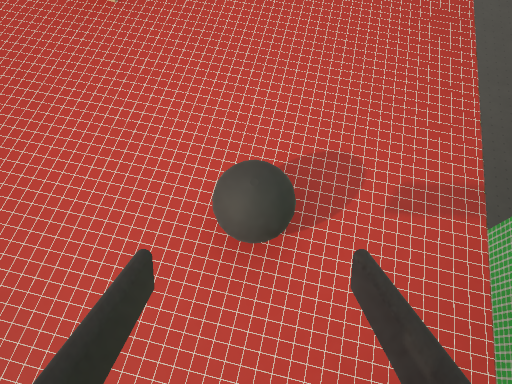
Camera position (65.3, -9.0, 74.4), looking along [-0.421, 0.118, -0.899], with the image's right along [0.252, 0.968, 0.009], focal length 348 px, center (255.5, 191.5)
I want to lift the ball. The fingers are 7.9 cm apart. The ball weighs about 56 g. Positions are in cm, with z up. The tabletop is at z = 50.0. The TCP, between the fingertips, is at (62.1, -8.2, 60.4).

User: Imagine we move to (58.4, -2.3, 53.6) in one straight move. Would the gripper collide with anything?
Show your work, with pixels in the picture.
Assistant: Path of the gripper's tip: (252, 269) to (326, 216)
Height above the table: 10.4 cm to 3.6 cm
After 8.3 cm, a finger hits the ball at (251, 212).
Answer: Yes.

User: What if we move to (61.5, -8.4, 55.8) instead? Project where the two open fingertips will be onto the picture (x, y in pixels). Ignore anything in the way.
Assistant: (170, 280) and (319, 280)

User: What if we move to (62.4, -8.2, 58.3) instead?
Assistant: (167, 287) and (341, 287)
